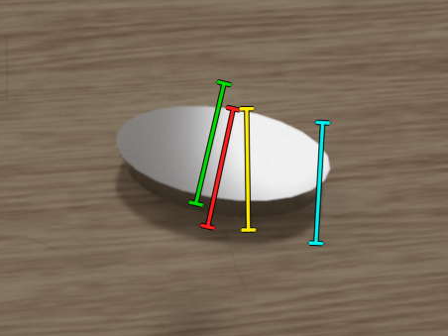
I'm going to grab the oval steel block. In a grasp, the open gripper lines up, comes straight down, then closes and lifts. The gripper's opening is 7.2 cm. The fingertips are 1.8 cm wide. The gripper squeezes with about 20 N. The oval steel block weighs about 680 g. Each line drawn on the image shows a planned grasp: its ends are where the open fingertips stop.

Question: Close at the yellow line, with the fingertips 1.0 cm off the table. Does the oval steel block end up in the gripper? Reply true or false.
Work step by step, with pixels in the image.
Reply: Open fingertips: [248, 229] and [246, 108]
Way in: clear.
The fingers overlap it by 1.0 cm from their tips.
Width at the pads: 5.2 cm
Once gripped, the pads press on it about 5° from head-on.
Weight: about 680 g
Center of mass: [221, 161], 1.4 cm horizontally from the middle of where it's gripped
The pads can hold that.
Answer: true
